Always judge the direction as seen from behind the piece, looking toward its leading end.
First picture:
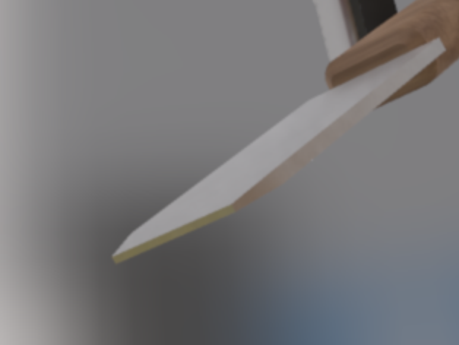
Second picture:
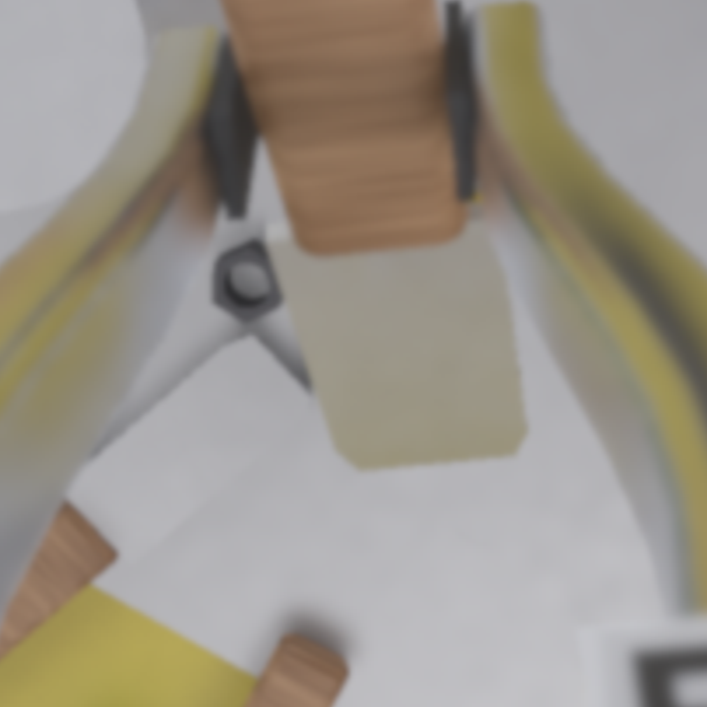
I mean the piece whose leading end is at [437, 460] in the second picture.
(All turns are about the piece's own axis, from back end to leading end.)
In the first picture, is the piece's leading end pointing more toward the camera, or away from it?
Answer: toward
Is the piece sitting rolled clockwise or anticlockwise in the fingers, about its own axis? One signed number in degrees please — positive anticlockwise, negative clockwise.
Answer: 0
